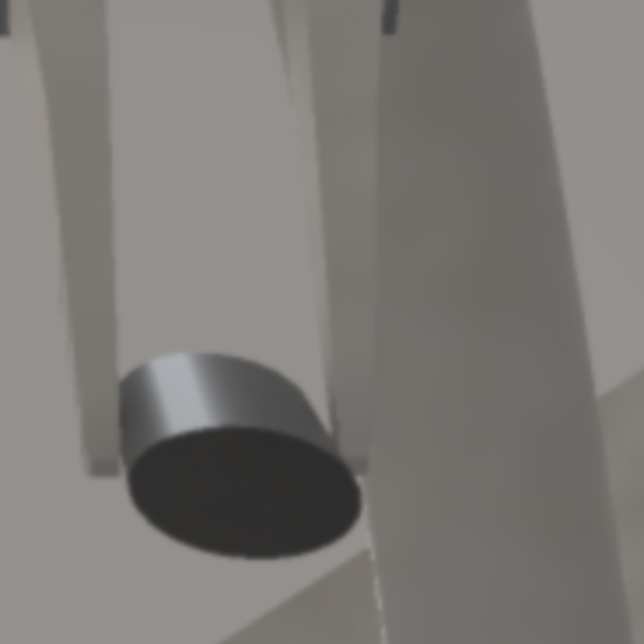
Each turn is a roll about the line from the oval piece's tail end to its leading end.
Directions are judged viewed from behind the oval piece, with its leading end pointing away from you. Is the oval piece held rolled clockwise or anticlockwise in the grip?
Anticlockwise
